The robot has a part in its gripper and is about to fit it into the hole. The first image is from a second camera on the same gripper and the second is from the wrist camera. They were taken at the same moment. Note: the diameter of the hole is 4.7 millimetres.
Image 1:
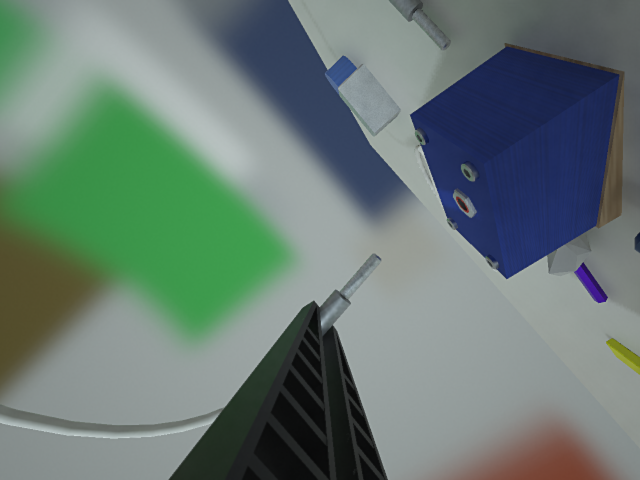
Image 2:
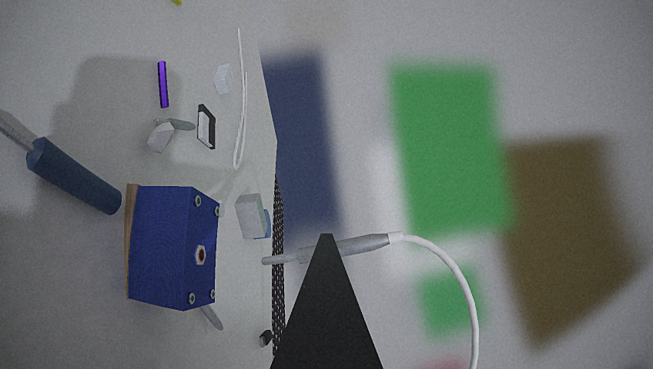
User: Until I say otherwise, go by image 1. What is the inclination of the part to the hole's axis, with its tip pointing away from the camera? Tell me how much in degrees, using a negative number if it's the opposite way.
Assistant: 0
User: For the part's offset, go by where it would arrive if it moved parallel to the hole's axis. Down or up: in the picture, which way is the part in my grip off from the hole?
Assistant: up
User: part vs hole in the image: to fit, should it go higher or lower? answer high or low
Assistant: low
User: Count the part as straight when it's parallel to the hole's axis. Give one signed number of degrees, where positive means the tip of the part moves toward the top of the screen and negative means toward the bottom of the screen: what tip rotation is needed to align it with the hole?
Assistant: -16
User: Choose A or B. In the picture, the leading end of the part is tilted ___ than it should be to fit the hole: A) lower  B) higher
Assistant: B
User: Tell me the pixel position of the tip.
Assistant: (378, 256)
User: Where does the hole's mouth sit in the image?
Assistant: (462, 204)
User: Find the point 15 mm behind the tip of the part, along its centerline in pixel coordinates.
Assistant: (348, 290)
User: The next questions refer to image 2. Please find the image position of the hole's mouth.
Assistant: (201, 255)
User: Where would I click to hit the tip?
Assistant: (262, 261)
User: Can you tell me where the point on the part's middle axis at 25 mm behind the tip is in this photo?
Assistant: (315, 253)
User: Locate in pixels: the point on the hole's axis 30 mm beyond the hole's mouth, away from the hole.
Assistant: (260, 259)
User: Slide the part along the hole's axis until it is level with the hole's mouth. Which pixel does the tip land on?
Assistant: (201, 256)
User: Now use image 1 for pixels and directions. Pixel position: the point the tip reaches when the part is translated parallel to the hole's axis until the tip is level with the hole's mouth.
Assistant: (461, 202)
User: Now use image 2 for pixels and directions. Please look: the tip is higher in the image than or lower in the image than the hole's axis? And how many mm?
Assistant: 0.8 mm lower
